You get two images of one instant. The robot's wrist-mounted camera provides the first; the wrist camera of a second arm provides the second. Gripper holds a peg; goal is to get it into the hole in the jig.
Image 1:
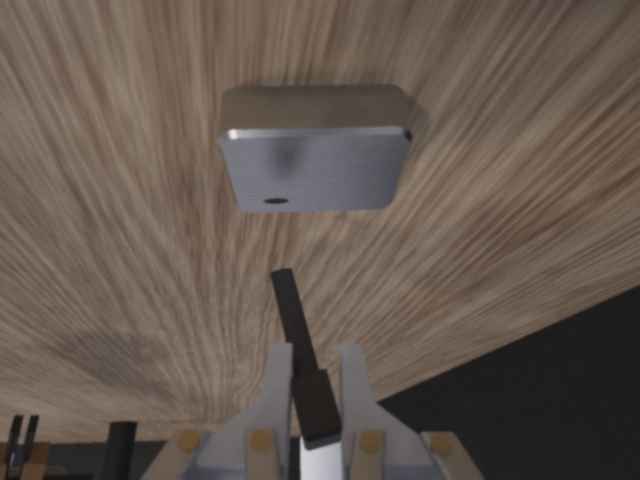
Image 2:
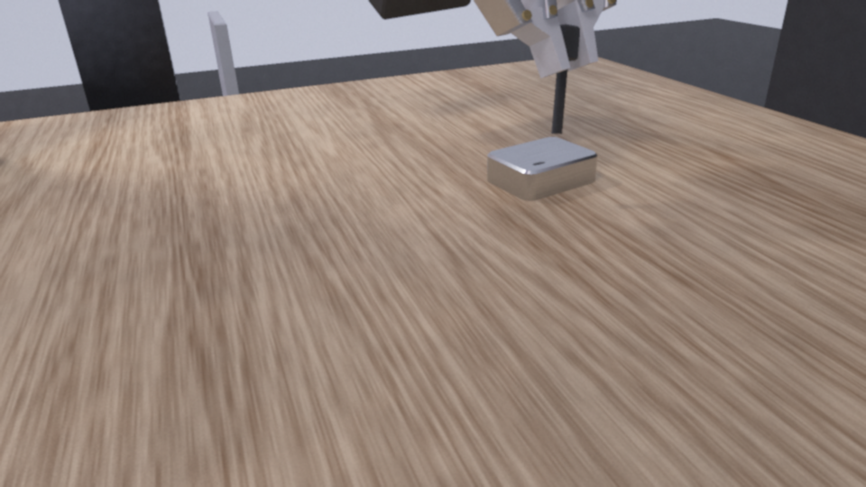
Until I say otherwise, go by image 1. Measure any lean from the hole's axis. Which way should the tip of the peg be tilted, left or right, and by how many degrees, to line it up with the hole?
Right, 12 degrees
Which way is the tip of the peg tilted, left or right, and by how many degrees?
Left, 12 degrees
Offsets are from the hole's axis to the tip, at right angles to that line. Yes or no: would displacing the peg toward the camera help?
Yes
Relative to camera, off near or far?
Far
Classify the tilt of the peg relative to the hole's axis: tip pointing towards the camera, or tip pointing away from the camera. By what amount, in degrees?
away, 13 degrees
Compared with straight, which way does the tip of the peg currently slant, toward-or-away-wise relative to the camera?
Away from the camera
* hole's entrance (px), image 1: (276, 201)
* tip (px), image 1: (280, 271)
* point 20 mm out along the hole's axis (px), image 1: (275, 259)
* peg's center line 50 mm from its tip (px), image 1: (322, 434)
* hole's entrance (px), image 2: (538, 163)
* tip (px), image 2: (556, 133)
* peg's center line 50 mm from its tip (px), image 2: (565, 29)
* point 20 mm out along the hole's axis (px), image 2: (540, 126)
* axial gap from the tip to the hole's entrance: 18.9 mm
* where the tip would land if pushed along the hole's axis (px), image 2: (554, 169)
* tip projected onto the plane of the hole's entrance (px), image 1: (281, 218)
